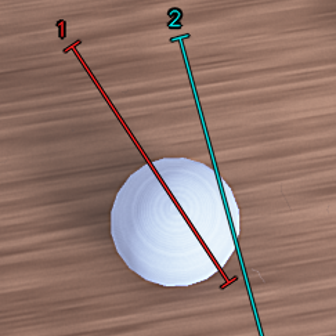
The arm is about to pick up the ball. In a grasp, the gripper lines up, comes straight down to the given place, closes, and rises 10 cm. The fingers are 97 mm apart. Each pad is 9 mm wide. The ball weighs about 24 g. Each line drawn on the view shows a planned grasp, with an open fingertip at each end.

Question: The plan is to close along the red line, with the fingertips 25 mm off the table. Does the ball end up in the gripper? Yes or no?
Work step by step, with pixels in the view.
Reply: Open fingertips: [72, 46] and [228, 282]
Way in: clear.
The fingers overlap it by 17 mm from their tips.
Width at the pads: 40 mm
Once gripped, the pads press on it about 10° from head-on.
Weight: about 24 g
Center of mass: [175, 222], 3 mm horizontally from the middle of where it's gripped
The pads can hold that.
Answer: Yes
